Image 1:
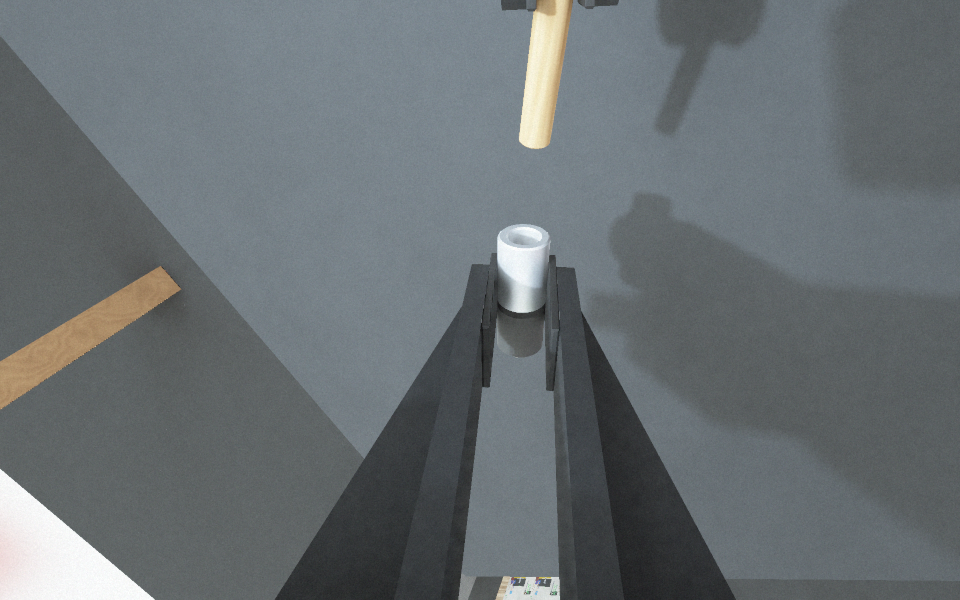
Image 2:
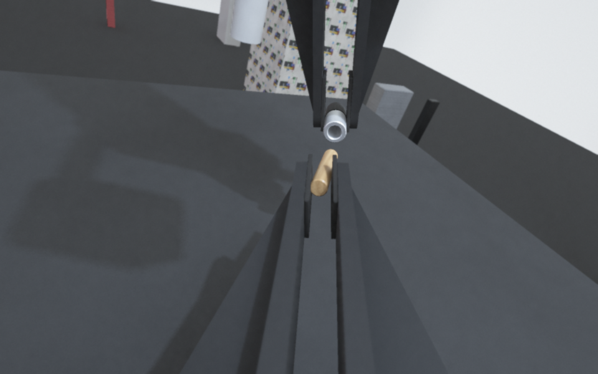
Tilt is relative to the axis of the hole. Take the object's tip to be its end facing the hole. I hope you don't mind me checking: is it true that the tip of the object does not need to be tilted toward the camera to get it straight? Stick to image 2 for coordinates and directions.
No
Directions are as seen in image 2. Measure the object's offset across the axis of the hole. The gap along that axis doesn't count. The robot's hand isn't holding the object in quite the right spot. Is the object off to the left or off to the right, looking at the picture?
It's off to the left.
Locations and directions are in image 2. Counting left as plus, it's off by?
1.2 mm
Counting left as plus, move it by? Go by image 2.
-1.2 mm
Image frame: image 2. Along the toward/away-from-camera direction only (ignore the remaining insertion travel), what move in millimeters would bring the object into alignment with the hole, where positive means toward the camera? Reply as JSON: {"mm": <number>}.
{"mm": 3.2}
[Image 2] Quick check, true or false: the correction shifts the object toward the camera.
True
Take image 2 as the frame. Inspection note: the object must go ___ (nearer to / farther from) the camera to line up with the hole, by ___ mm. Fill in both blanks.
Nearer to, 3.2 mm
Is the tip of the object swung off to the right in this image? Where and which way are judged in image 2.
Yes.
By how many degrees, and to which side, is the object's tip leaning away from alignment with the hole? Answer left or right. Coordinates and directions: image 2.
5 degrees, right
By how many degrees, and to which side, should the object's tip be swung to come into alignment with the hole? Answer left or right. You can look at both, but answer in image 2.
5 degrees, left
